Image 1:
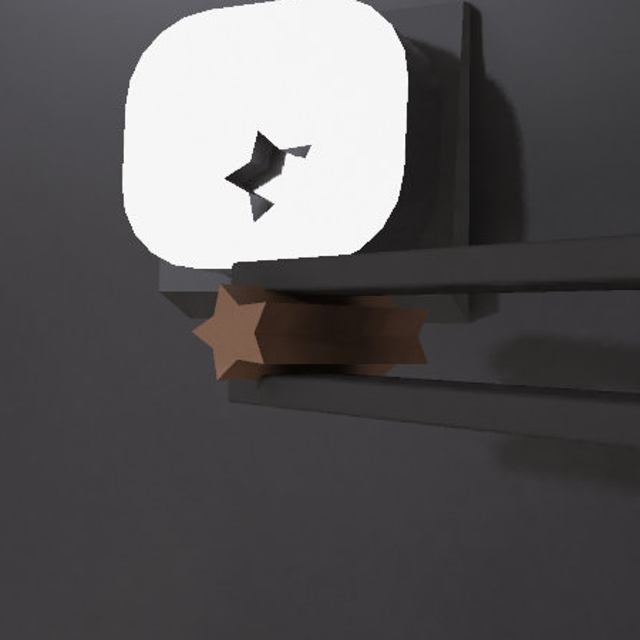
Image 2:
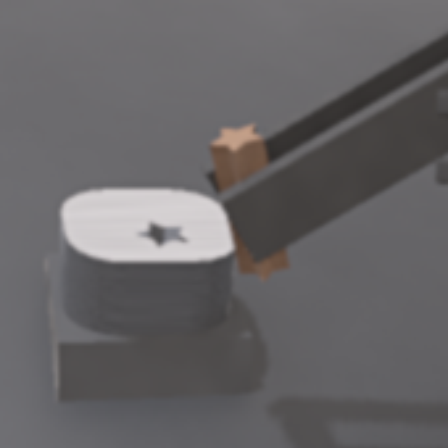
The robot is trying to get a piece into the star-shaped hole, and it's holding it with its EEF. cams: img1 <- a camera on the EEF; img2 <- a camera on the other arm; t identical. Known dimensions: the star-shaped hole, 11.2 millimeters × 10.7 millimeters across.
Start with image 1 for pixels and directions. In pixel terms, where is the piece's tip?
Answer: (395, 336)

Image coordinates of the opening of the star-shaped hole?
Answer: (270, 176)

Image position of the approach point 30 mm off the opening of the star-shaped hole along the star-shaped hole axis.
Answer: (165, 134)

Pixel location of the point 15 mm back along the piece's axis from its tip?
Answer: (310, 334)

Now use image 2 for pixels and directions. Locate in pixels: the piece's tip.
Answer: (265, 266)

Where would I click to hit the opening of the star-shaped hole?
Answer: (163, 234)

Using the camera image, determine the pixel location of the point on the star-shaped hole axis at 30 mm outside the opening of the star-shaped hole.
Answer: (175, 92)

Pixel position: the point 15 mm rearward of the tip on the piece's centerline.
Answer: (249, 197)

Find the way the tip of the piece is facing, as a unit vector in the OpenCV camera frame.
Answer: [0.23, 0.86, 0.45]

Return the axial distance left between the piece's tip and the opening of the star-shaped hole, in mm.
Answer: 2.9

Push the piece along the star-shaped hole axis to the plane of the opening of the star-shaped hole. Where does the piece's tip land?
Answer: (263, 279)

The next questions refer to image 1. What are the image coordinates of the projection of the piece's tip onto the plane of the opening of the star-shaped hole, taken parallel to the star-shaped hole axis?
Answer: (402, 336)

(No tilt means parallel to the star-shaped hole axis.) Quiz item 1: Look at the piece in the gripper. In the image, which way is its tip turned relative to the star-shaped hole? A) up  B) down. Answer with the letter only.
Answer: A

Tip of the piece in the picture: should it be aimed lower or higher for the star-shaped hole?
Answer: lower

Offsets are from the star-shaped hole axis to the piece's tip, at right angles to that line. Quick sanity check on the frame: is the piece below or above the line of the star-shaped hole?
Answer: Below

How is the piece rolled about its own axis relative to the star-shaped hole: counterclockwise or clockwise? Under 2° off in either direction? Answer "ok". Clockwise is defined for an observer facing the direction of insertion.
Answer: ok

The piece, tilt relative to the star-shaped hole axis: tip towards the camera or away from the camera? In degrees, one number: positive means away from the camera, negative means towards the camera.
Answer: -17

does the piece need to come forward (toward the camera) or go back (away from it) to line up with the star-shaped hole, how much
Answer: back, 20.4 mm
